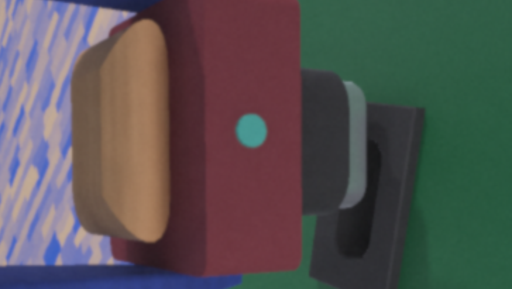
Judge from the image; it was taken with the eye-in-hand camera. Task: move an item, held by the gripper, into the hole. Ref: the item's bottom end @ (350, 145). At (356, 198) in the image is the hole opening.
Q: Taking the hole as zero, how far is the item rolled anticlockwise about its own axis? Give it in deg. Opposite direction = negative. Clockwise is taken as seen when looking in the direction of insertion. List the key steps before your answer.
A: Across its leading end, its midline runs from (350, 85) to (350, 204)
Matched to the hole, that would run from (356, 85) to (345, 203)
So it's rolled about 10° anticlockwise
Final answer: +10
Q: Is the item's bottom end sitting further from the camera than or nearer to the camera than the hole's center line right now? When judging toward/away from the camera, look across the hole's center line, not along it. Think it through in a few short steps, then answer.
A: Leading end at (350, 145), hole at (356, 198)
Gap along the axis ≈ 4.0 mm
Pushed straight in, it lands at (366, 146)
Its miss has a component of 5.2 px nearer to the camera
Scale that way ≈ 3.39 px/mm
Offset = 5.2 / 3.39 = 1.5 mm
Final answer: nearer
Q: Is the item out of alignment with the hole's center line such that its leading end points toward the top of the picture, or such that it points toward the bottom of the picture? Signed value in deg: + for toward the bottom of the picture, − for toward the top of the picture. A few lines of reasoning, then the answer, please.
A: Leading end at (350, 145)
50 mm back along its center line: (88, 135)
If it were straight, that would be at (96, 117)
The difference has a component of 18.5 px toward the bottom of the picture
At about 6.6 px/mm, that's 18.5 / 6.6 = 2.8 mm
Its tail end leans asin(2.8 / 50) = 3° that way, so its leading end points toward the top of the picture
Final answer: -3
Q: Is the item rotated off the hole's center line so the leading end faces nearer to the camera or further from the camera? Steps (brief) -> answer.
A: If it were straight, the item would be seen about 50° from end-on
It's seen about 54° from end-on
Its tail end leans 54 - 50 = 4° further from the camera, so its leading end points nearer to the camera
Final answer: nearer
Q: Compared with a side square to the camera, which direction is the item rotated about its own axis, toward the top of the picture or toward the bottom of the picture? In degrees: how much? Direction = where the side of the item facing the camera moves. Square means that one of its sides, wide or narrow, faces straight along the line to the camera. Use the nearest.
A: up, 4°
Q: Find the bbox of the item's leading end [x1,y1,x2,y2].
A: [335, 85, 366, 204]
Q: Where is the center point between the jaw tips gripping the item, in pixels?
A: (228, 142)
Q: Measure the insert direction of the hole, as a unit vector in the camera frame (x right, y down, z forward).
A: [0.79, 0.03, 0.61]
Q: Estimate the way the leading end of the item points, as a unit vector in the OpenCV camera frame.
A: [0.84, -0.02, 0.55]
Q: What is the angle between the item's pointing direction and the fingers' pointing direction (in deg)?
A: 8°
